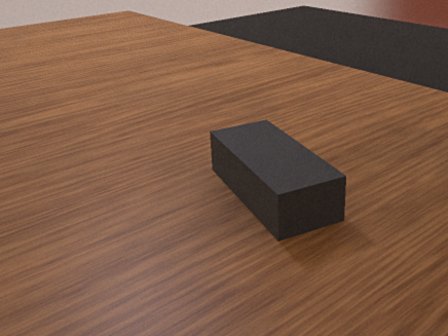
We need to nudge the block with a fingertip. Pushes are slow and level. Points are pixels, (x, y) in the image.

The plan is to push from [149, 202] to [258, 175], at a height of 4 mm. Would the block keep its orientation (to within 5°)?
No
